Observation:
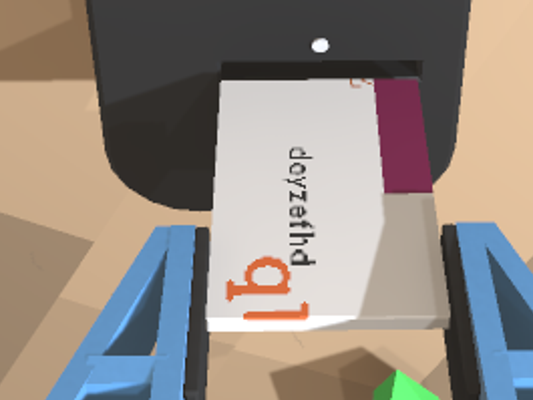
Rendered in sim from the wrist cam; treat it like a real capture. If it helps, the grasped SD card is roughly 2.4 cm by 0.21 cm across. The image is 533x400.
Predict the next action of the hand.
It's lined up and straight, so guide it straight in.
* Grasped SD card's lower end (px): (319, 84)
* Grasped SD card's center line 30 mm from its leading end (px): (327, 306)
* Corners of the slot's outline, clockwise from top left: (219, 64), (419, 62), (418, 78), (220, 80)
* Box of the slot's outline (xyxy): [219, 62, 419, 80]
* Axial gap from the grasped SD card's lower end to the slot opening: 2.3 mm
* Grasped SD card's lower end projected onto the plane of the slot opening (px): (318, 71)
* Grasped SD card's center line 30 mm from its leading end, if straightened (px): (327, 307)
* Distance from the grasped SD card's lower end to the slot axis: 0.2 mm
